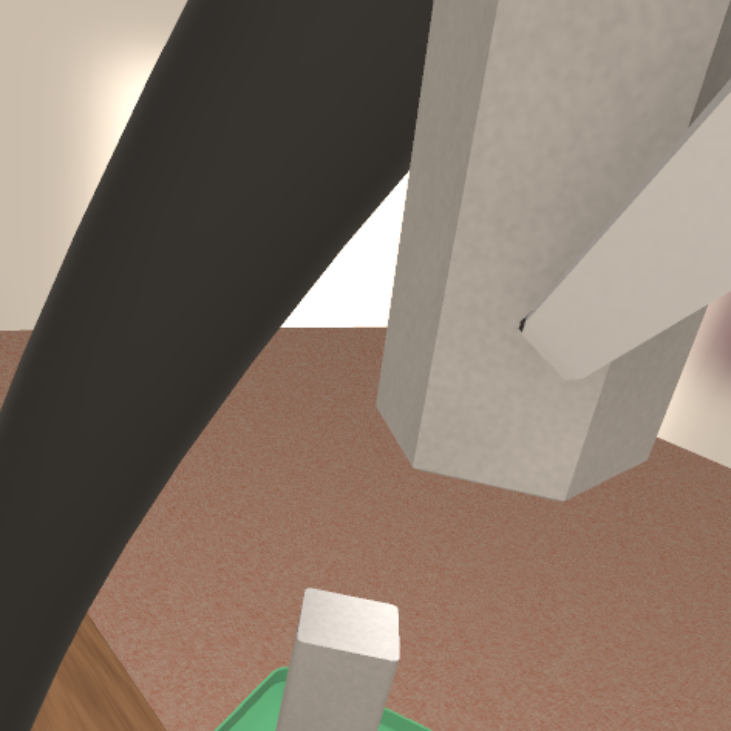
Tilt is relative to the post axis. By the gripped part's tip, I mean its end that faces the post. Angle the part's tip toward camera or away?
toward
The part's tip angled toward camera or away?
away
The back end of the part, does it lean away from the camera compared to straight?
No
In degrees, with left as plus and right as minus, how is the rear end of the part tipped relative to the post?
+4°
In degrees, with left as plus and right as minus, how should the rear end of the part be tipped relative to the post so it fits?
-4°
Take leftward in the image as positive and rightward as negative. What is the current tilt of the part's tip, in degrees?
-4°
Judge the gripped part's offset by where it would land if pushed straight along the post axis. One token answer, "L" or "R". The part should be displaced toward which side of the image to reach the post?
L
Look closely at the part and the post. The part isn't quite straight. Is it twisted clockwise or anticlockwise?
anticlockwise
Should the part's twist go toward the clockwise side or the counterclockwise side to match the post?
clockwise
